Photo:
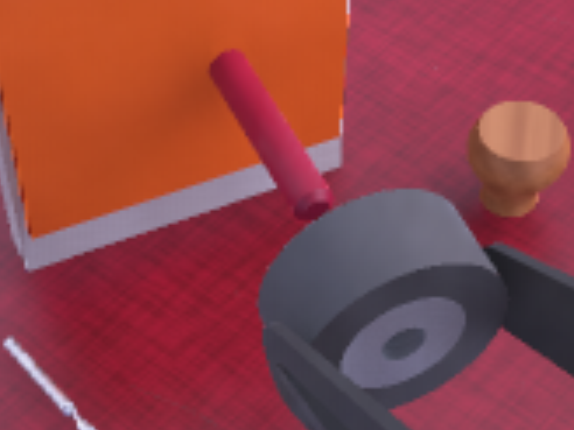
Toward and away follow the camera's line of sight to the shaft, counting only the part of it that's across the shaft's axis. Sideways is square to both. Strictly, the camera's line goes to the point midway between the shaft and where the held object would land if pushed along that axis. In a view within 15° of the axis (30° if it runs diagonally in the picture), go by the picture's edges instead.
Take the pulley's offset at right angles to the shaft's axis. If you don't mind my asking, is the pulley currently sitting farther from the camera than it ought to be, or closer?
closer

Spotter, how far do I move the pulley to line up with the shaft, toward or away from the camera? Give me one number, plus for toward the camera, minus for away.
-3 mm

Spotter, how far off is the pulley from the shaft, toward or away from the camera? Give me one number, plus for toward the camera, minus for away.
+3 mm
